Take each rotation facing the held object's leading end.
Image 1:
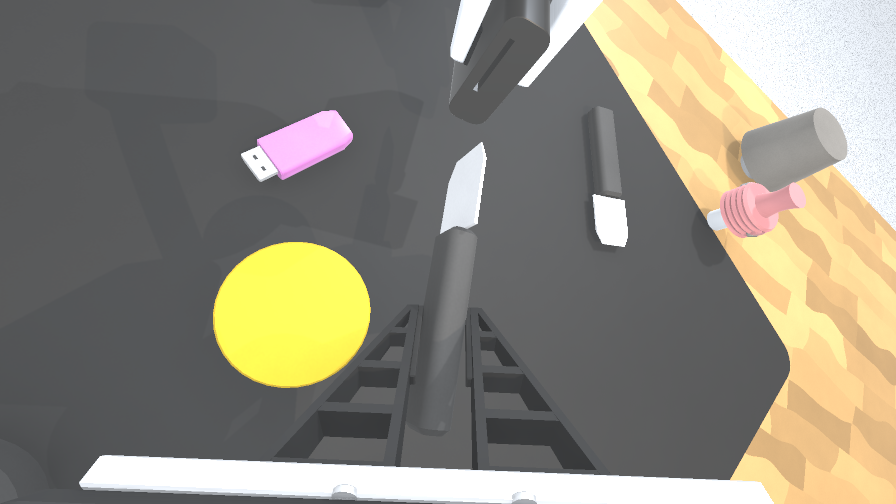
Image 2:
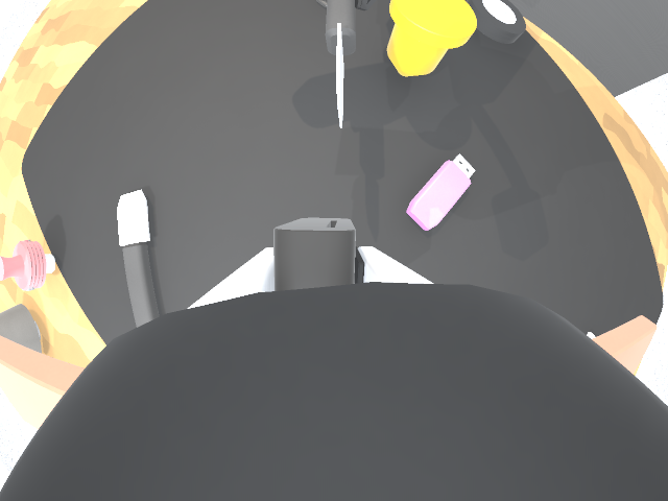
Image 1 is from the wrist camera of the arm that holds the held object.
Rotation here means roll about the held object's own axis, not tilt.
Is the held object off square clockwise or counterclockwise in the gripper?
Counterclockwise
